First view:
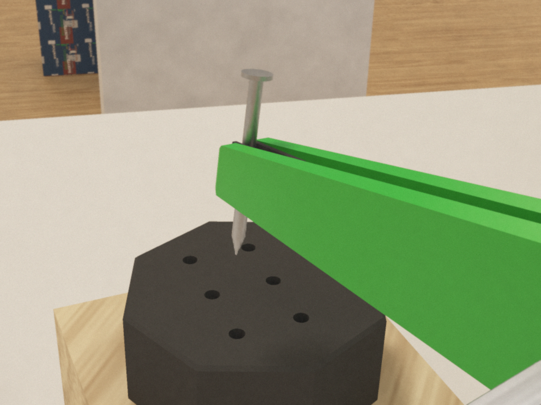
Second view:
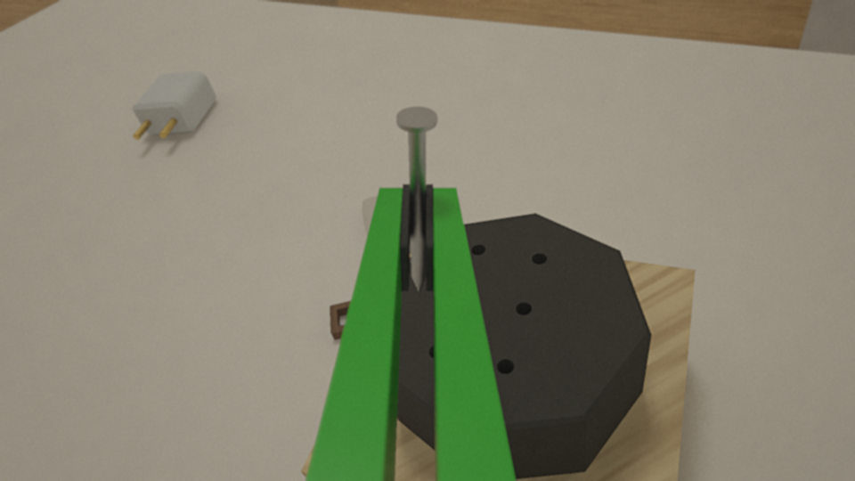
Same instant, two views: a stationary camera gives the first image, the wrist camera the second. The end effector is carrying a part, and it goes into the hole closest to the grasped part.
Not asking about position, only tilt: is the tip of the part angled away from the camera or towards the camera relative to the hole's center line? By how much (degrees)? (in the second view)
1 degree towards
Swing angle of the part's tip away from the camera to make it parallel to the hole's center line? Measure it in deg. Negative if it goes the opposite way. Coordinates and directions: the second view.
1
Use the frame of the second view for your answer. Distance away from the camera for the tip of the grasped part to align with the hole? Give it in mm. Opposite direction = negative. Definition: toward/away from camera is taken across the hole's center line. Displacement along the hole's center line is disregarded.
-0.5
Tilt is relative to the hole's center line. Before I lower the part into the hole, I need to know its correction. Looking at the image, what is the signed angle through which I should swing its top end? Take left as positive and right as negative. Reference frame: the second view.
11°
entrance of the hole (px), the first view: (237, 333)
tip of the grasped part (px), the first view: (236, 254)
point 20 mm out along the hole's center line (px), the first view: (237, 265)
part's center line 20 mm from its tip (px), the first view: (245, 172)
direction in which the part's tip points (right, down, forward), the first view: [-0.12, 0.93, 0.35]
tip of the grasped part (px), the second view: (419, 290)
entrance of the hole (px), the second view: (436, 351)
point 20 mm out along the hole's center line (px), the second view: (421, 300)
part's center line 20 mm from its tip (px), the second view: (418, 220)
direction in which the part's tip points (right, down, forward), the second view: [0.00, 0.74, 0.67]
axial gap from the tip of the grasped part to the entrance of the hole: 22.7 mm
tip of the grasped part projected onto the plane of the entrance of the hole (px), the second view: (436, 349)
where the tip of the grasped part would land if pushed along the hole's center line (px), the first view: (235, 332)
